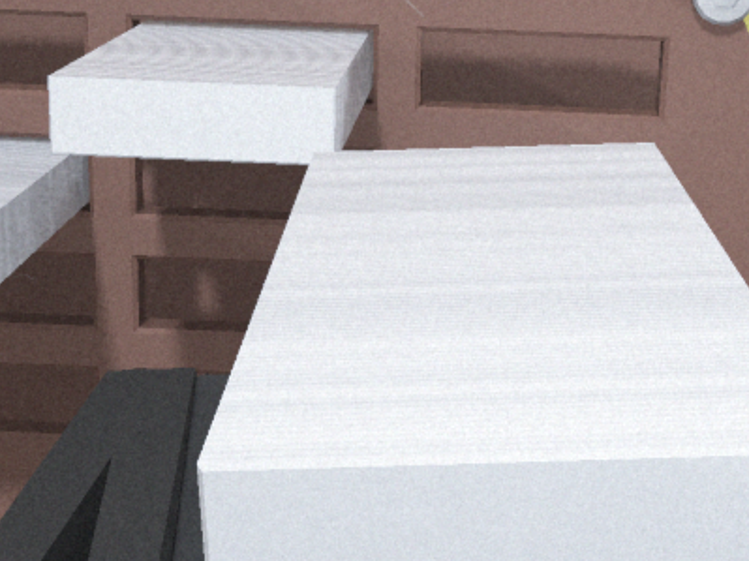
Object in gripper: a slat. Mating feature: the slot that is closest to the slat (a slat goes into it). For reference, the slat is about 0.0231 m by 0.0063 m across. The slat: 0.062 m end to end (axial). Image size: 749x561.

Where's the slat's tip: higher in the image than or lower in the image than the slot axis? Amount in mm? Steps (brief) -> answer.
Tip at [484, 192], slot at [541, 74]
Gap along the axis ≈ 60.4 mm
Pushed straight in, it lands at [489, 74]
Its miss has a component of 0.3 px up in the image
Scale that way ≈ 10.05 px/mm
Offset = 0.3 / 10.05 = 0.0 mm
Answer: 0.0 mm

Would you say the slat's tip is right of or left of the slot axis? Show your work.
Tip at [484, 192], slot at [541, 74]
Gap along the axis ≈ 60.4 mm
Pushed straight in, it lands at [489, 74]
Its miss has a component of 51.4 px left
Scale that way ≈ 9.94 px/mm
Offset = 51.4 / 9.94 = 5.2 mm
Answer: left

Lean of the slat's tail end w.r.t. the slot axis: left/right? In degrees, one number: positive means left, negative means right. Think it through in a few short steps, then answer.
Tip at [484, 192]
50 mm back along its center line: [513, 429]
If it were straight, that would be at [475, 426]
The difference has a component of 37.9 px right
At about 23.71 px/mm, that's 37.9 / 23.71 = 1.6 mm
Its tail end leans asin(1.6 / 50) = 2° that way, so its tip points left
Answer: -2

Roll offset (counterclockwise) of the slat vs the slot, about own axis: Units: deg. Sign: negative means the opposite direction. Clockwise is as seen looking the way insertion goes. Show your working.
Across its tip, its midline runs from [316, 197] to [653, 187]
Matched to the slot, that would run from [316, 186] to [652, 198]
So it's rolled about 4° counterclockwise
Answer: 4
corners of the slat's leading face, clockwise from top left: [314, 151], [653, 142], [652, 232], [319, 242]
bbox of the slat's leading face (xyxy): [314, 142, 653, 242]
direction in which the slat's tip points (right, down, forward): [-0.02, -0.33, 0.94]
